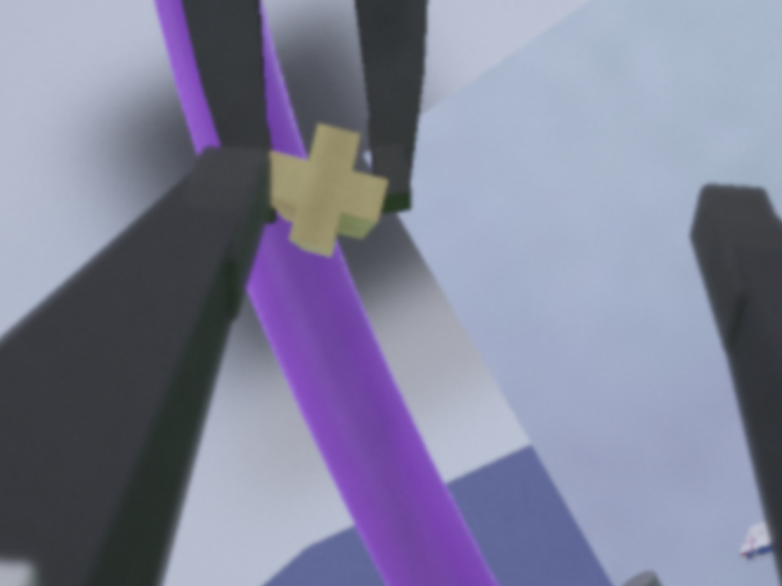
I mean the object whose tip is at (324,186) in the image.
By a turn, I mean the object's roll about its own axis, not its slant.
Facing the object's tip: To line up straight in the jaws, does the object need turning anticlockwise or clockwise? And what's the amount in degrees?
Anticlockwise, 19 deg

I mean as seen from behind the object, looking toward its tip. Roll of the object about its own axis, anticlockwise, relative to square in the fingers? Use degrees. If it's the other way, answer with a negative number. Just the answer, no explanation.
19

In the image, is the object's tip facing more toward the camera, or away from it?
Toward
